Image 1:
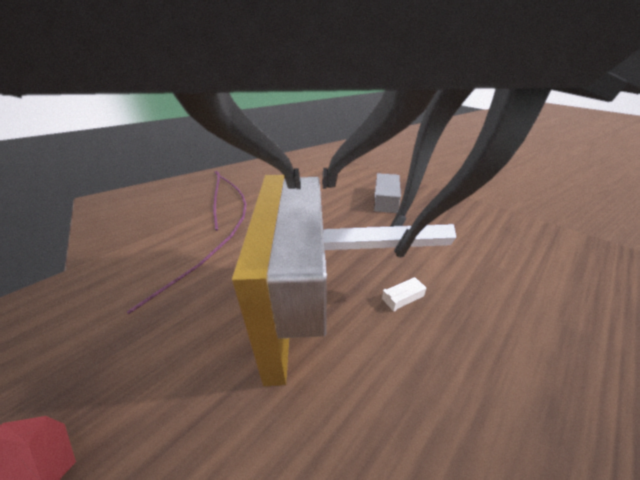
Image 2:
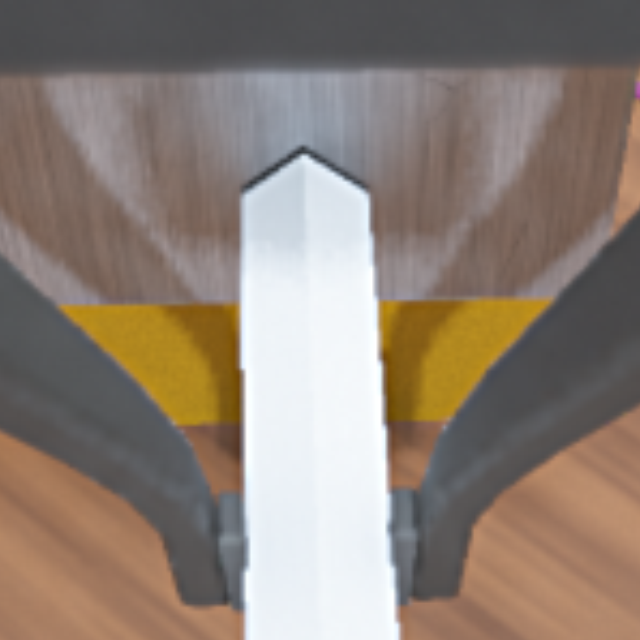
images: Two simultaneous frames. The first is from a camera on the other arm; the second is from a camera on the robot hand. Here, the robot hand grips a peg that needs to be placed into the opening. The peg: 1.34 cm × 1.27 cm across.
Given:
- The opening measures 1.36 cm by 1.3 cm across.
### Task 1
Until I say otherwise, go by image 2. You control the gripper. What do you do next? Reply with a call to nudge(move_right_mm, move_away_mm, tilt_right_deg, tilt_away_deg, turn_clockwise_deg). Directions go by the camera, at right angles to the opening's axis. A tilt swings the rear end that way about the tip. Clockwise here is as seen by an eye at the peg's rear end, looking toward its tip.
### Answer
nudge(-0.1, 0.0, 0, 0, 0)
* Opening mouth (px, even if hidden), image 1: (321, 238)
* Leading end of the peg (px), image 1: (323, 238)
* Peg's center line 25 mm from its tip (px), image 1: (363, 237)
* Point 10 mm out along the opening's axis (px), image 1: (337, 238)
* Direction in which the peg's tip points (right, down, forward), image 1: [-1.00, 0.04, -0.04]
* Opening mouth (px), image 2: (304, 205)
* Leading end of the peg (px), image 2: (305, 212)
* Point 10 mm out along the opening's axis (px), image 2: (306, 270)
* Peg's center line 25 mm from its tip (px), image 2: (312, 382)
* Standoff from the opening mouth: 1.1 mm
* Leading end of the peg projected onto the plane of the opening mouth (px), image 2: (305, 205)
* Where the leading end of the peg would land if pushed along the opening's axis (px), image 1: (321, 238)
